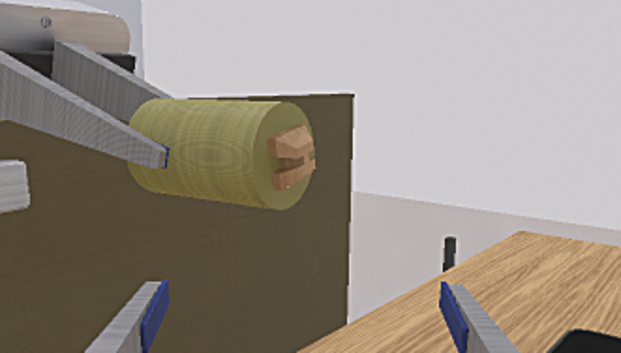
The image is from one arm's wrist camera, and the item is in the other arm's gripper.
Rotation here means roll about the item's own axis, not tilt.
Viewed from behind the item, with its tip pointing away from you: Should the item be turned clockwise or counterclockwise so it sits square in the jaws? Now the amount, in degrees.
12° counterclockwise
